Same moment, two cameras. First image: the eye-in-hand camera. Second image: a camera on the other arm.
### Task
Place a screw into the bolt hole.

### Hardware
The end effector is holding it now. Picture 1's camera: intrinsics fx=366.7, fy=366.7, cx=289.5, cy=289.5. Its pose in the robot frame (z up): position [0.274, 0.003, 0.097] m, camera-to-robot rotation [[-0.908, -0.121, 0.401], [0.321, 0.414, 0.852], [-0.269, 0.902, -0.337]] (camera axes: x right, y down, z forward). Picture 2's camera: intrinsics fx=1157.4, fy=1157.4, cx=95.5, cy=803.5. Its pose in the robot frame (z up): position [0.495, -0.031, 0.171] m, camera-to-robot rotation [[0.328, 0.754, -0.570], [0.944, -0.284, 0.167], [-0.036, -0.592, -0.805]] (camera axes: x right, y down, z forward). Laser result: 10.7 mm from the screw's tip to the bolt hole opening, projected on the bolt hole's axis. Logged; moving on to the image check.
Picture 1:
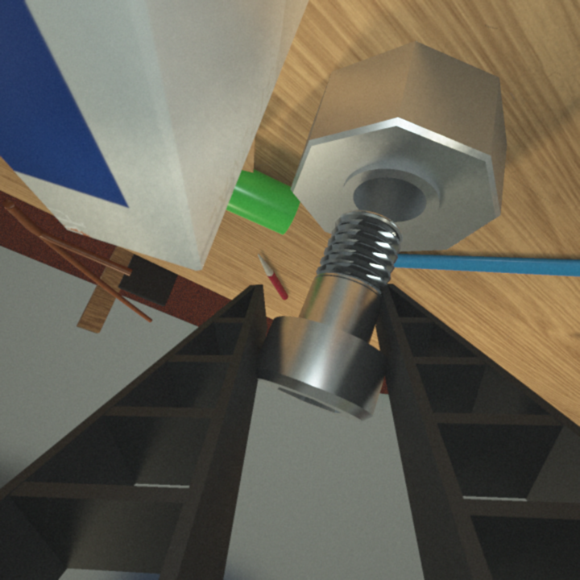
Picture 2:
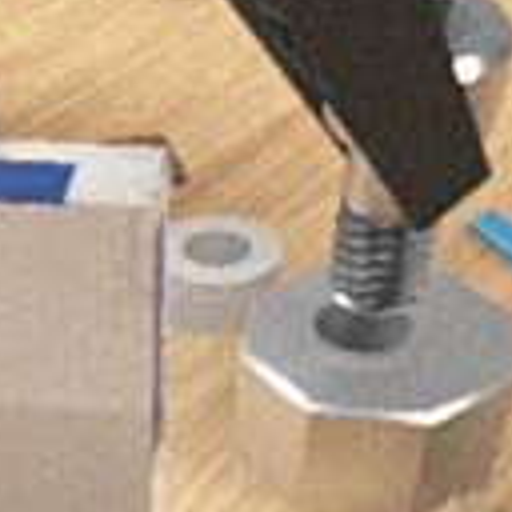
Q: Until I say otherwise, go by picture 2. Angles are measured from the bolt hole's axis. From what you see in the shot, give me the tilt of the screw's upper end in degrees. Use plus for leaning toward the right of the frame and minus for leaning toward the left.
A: 1.7°
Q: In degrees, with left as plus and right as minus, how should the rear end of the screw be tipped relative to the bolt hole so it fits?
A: +1.7°
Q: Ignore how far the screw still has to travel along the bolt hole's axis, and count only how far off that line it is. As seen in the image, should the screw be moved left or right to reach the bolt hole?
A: Left
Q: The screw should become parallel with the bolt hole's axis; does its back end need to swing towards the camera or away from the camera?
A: away
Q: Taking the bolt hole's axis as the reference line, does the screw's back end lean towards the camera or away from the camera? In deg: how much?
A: 5.6° towards
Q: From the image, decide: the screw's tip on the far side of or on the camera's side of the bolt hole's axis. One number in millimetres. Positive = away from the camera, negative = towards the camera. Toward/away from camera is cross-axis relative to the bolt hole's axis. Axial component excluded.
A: -3.4
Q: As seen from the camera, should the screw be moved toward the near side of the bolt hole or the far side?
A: far
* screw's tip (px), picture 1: (369, 229)
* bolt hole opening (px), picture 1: (388, 201)
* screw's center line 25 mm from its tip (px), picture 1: (341, 307)
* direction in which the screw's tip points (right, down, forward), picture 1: [0.37, -0.87, 0.32]
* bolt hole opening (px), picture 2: (363, 325)
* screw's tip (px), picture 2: (374, 287)
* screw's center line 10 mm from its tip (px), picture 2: (383, 242)
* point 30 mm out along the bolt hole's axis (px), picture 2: (386, 182)
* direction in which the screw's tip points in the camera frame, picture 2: [0.03, 0.51, 0.86]
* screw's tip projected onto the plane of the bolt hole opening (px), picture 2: (367, 334)
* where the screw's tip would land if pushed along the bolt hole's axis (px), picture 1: (376, 199)
